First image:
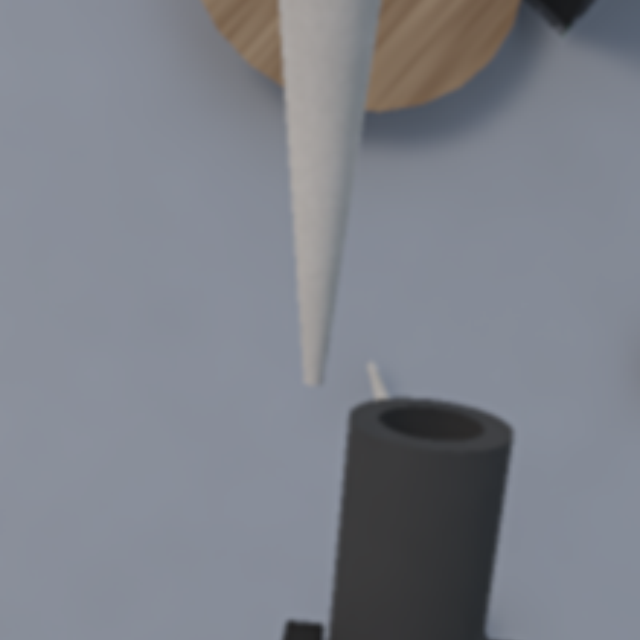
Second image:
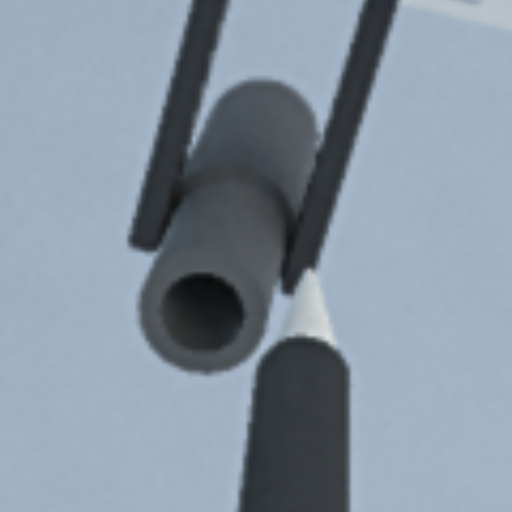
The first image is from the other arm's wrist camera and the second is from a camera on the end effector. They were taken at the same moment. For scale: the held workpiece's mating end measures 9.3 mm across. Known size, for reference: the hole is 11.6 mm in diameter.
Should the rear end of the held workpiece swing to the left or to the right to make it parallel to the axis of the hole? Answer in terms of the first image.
right

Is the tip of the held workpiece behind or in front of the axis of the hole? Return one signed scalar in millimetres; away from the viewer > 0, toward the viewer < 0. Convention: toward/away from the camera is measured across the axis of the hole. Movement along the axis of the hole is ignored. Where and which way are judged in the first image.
-11.3

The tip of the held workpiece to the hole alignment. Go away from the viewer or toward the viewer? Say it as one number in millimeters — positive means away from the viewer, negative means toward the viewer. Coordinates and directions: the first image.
+11.3

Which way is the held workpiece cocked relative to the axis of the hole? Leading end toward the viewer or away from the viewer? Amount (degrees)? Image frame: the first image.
1.1° toward
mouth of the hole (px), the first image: (431, 423)
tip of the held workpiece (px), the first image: (313, 383)
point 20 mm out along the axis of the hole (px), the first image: (454, 236)
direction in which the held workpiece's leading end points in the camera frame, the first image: [-0.09, 0.92, 0.38]
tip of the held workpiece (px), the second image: (309, 276)
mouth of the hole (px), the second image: (202, 312)
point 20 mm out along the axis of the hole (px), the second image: (186, 361)
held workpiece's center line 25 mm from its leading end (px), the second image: (305, 342)
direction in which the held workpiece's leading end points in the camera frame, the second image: [-0.01, -0.43, 0.90]
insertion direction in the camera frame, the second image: [0.02, -0.41, 0.91]
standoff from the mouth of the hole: 6.3 mm
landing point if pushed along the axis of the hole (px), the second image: (311, 262)
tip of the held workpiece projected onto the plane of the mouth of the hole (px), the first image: (308, 444)

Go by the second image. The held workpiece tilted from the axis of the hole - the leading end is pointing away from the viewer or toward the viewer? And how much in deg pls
1.2° toward

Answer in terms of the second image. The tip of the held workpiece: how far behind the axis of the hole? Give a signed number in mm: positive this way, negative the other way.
-11.0

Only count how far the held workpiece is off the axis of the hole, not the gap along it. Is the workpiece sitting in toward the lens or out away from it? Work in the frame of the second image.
in
